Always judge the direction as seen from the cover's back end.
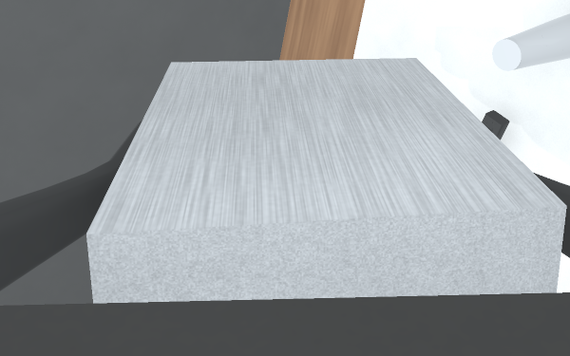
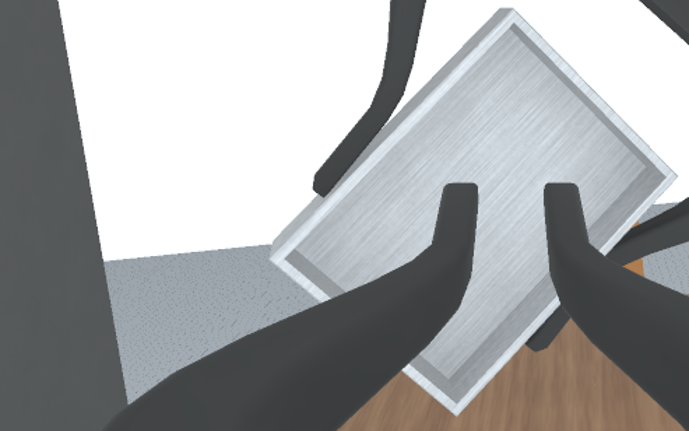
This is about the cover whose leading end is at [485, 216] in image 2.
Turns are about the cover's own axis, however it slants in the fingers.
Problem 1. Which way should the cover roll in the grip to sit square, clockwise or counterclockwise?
Clockwise

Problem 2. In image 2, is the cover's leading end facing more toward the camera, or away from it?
Toward

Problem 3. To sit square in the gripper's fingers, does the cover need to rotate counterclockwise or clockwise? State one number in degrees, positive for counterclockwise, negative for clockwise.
-5
